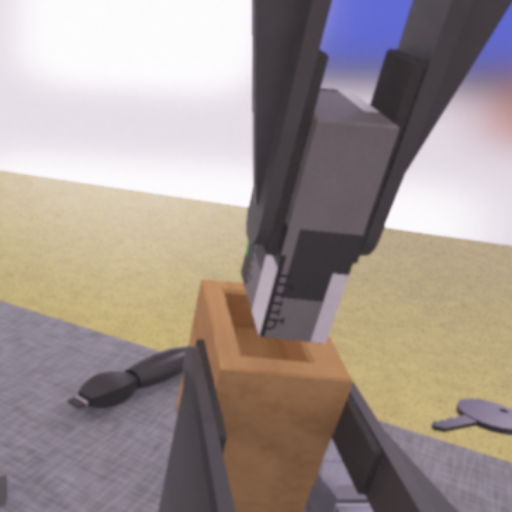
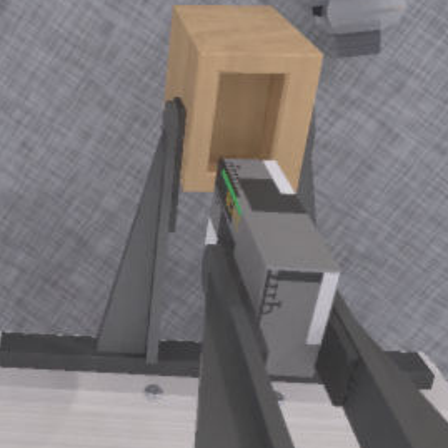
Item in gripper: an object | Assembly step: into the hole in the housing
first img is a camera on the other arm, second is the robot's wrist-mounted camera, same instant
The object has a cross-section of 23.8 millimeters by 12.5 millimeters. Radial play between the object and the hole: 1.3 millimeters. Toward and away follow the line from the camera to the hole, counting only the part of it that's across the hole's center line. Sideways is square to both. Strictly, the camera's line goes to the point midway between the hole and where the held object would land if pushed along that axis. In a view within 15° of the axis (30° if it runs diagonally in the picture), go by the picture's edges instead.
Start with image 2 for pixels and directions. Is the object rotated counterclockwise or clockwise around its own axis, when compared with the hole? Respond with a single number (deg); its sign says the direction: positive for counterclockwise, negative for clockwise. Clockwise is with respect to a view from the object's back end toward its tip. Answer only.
-1

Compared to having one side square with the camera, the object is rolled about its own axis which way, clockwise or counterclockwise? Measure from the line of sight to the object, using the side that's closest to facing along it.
clockwise

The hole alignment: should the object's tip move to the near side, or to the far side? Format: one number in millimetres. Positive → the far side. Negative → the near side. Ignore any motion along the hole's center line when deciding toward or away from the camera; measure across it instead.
-10.7

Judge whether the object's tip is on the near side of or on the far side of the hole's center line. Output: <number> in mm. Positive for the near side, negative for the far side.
-10.7
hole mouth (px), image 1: (263, 322)
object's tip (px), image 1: (278, 306)
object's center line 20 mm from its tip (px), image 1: (303, 219)
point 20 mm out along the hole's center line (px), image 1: (283, 249)
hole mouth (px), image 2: (245, 126)
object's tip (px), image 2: (238, 204)
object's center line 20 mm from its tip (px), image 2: (259, 253)
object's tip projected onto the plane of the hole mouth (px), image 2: (226, 176)
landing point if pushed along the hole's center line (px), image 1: (264, 358)
